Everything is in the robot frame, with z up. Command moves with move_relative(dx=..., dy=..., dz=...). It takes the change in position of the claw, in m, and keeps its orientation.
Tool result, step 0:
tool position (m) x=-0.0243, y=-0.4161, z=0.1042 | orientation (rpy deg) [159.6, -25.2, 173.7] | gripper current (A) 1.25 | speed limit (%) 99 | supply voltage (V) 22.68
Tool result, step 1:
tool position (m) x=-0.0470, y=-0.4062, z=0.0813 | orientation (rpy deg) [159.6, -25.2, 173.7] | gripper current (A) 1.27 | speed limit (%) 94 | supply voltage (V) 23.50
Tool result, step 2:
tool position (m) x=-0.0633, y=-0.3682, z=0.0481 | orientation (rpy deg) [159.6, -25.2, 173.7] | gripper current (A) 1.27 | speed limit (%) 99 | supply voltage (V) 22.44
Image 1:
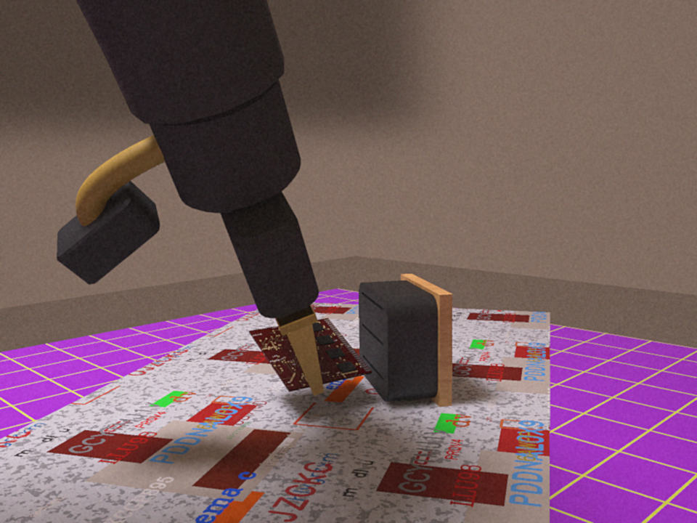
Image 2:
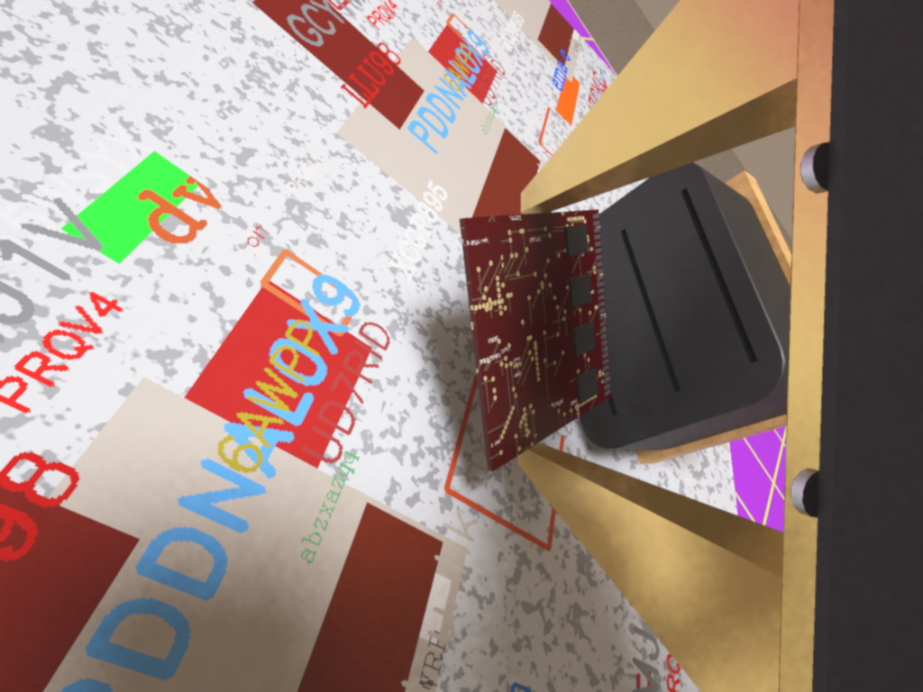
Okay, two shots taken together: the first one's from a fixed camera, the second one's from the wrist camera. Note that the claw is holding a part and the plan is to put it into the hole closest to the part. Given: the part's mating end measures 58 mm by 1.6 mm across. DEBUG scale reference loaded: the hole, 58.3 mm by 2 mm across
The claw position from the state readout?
x=-0.0633, y=-0.3682, z=0.0481

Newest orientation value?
[159.6, -25.2, 173.7]

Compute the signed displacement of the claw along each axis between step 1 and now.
x=-0.0163, y=0.0380, z=-0.0332
